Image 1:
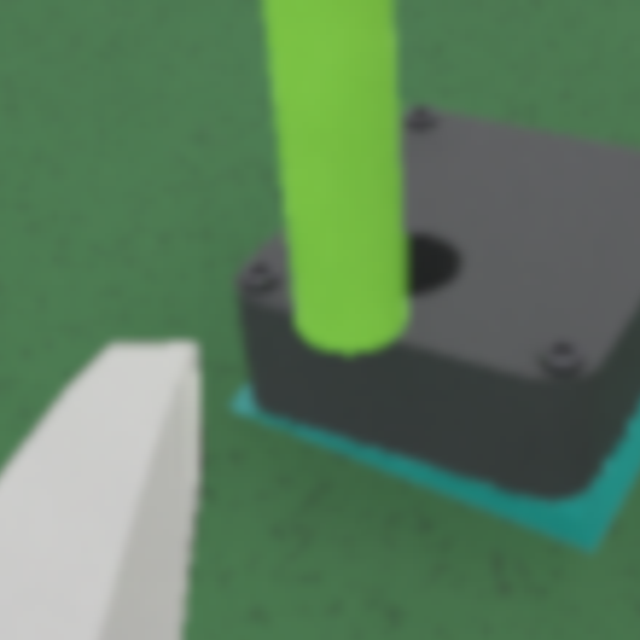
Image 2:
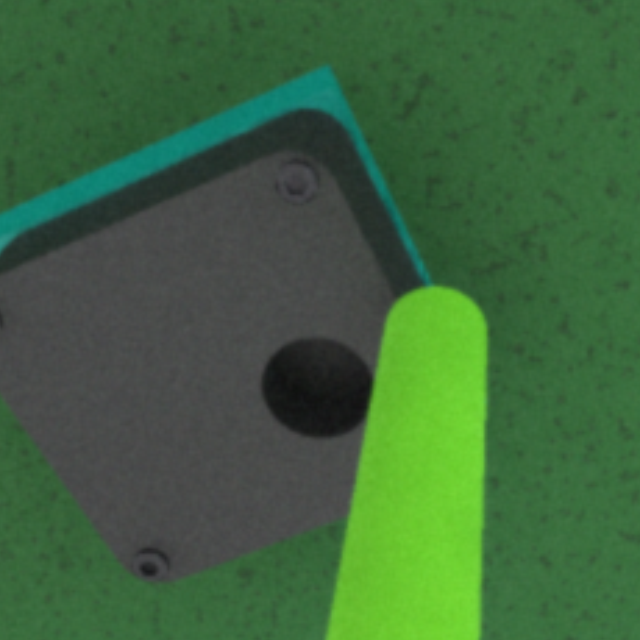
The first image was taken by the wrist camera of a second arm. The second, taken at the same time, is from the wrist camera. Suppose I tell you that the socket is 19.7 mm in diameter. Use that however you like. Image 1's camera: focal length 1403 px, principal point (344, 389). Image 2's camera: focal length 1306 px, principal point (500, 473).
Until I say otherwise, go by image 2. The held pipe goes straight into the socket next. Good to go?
No. Move the held pipe 18.0 mm left and 17.2 mm to the far side. Then slide it straight in.
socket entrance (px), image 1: (405, 263)
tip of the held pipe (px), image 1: (351, 317)
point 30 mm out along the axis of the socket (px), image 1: (396, 104)
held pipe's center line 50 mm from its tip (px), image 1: (329, 11)
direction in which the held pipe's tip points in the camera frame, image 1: [0.06, 0.78, 0.63]
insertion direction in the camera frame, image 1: [0.07, 0.77, 0.63]
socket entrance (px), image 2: (318, 389)
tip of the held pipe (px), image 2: (436, 334)
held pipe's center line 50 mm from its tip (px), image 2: (419, 492)
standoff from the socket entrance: 6.4 mm
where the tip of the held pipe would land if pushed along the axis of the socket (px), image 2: (437, 318)
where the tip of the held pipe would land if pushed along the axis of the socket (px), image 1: (354, 350)
